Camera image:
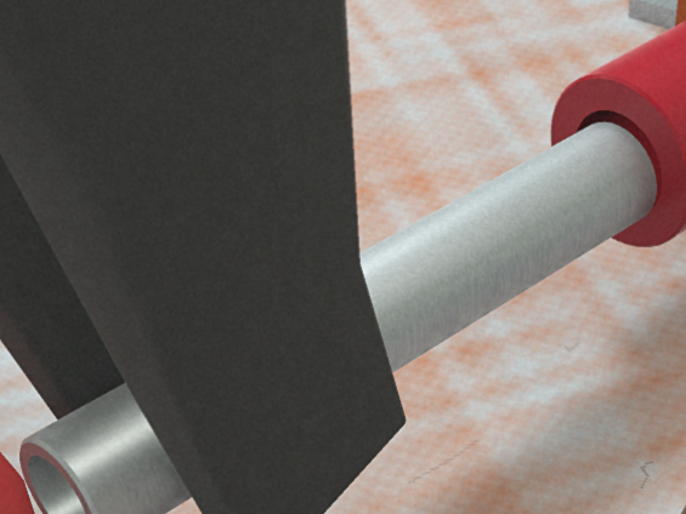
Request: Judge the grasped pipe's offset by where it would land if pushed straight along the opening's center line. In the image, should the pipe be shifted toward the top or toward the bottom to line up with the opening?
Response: Toward the top

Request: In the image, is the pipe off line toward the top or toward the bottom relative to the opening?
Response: Toward the bottom

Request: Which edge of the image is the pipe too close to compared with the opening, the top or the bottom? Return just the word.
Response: bottom

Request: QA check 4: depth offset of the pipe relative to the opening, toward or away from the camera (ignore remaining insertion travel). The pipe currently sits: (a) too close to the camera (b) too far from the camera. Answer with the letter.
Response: b

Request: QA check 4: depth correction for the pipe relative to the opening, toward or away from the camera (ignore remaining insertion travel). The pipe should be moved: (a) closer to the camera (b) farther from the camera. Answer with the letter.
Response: a
